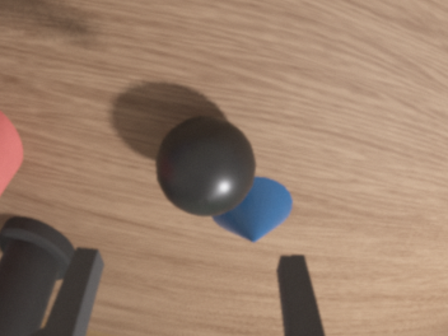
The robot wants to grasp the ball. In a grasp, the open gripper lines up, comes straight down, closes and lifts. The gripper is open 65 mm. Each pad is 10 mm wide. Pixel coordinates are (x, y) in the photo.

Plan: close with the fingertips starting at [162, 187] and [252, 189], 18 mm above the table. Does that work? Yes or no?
No
